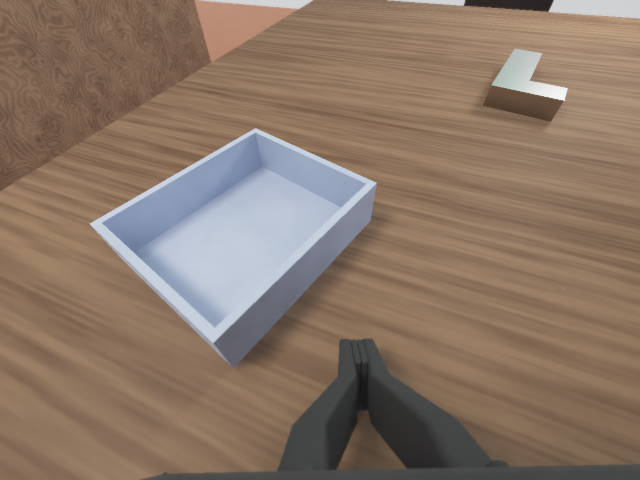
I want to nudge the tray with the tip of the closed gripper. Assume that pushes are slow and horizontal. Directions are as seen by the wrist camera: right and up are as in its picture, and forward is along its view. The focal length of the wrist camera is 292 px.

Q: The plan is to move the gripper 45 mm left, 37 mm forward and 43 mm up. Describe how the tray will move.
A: It slides along with almost no turn.
